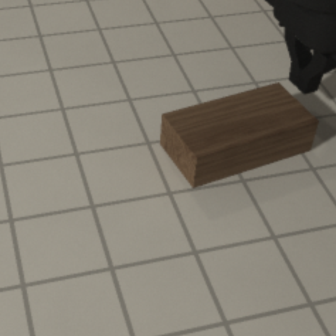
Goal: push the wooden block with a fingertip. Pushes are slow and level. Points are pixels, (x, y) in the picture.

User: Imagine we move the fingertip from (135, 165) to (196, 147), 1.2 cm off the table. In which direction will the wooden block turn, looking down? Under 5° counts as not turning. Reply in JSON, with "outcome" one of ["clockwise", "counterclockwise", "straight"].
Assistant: {"outcome": "straight"}
